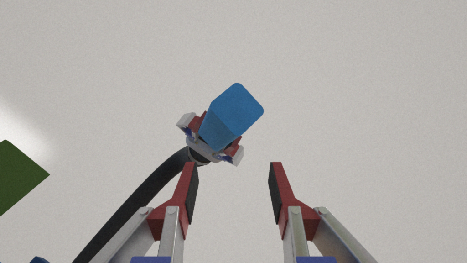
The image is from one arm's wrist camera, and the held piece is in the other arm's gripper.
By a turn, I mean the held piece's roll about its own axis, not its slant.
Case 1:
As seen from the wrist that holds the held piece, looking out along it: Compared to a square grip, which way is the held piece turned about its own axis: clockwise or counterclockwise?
Counterclockwise
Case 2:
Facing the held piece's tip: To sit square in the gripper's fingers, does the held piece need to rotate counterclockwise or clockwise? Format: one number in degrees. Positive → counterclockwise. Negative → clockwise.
13
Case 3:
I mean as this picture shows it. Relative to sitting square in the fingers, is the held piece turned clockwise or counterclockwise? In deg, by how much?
Clockwise, 13°
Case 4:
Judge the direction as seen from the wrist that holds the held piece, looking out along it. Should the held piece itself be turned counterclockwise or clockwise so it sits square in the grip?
Clockwise
